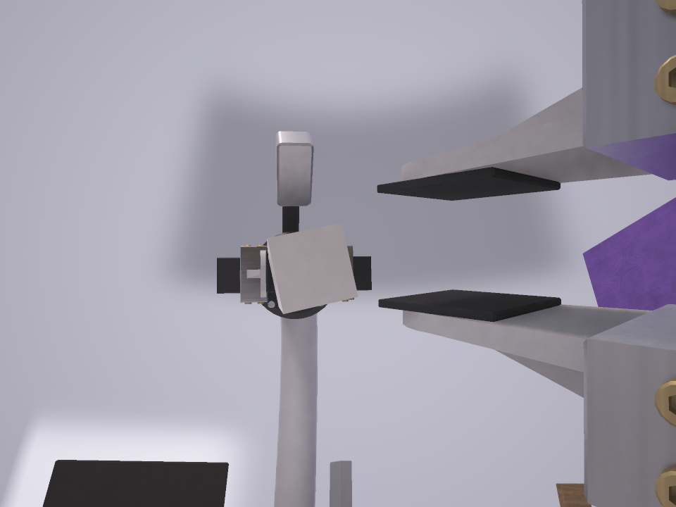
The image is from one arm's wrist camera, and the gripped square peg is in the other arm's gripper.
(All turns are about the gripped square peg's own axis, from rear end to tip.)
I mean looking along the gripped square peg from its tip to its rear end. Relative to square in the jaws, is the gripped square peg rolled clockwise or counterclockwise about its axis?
Counterclockwise
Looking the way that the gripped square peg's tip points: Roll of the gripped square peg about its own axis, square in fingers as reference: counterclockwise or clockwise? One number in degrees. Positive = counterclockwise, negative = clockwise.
-11
